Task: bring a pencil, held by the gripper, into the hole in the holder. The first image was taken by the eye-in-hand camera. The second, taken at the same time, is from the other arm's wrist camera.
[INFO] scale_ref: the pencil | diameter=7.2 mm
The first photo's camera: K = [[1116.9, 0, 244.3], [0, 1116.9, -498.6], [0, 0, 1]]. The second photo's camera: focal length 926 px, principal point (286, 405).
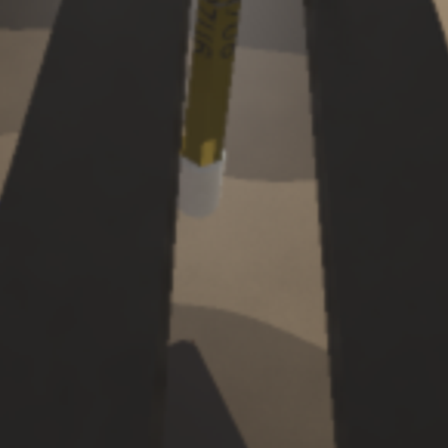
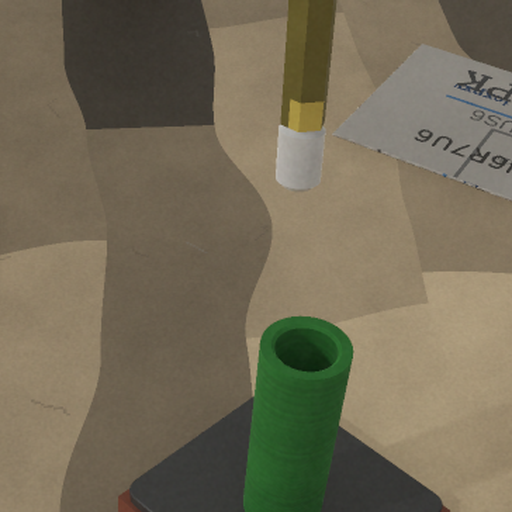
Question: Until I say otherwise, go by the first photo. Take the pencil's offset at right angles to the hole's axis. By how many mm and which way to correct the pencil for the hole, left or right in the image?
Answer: 14 mm left
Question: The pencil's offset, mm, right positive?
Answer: 14 mm
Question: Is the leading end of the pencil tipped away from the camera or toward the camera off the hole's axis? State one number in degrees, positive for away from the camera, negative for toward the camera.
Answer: +1
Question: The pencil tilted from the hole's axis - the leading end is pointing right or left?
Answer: Left
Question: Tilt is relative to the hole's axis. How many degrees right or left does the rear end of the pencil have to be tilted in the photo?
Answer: 5° left.
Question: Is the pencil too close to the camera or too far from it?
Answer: Too close
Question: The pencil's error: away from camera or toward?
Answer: Toward the camera.
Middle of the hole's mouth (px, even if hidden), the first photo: (107, 306)
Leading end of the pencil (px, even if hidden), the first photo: (196, 202)
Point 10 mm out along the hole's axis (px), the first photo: (105, 257)
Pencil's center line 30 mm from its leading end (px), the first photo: (214, 39)
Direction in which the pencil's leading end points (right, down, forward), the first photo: [-0.10, 0.96, 0.25]
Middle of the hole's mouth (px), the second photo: (306, 346)
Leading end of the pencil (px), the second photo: (297, 184)
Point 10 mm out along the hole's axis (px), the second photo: (314, 300)
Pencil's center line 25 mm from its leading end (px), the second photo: (310, 24)
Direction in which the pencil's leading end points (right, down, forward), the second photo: [-0.07, 0.75, 0.65]
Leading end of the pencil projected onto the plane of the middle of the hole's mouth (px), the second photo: (284, 292)
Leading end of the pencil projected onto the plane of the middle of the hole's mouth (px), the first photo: (196, 314)
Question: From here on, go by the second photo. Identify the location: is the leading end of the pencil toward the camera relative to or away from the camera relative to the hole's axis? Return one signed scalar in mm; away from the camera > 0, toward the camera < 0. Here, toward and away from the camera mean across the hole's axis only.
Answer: +13
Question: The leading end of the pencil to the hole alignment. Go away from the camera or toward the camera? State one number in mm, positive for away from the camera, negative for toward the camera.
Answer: -13
